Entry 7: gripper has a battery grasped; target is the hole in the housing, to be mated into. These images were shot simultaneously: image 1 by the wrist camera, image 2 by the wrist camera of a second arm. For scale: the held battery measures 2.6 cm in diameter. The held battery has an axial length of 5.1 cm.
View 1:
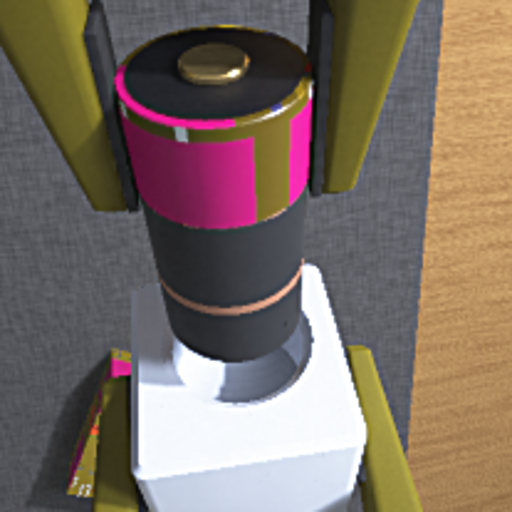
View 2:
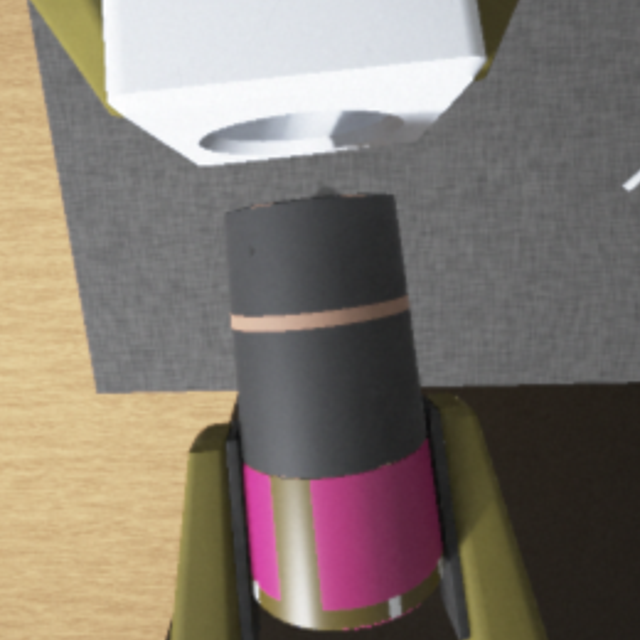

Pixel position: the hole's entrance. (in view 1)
(237, 338)
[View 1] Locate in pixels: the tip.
(234, 306)
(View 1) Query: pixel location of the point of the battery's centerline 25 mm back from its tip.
(226, 211)
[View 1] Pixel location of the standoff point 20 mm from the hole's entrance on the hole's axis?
(231, 274)
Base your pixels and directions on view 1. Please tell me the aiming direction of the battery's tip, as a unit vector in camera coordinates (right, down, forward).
[0.02, 0.68, 0.73]
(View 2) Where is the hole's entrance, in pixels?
(301, 136)
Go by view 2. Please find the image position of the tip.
(309, 204)
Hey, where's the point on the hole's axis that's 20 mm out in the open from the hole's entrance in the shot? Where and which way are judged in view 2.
(315, 267)
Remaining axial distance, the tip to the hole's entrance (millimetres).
11 mm
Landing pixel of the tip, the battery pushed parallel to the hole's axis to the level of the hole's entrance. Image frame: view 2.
(301, 136)
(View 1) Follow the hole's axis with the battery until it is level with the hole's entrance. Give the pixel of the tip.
(237, 338)
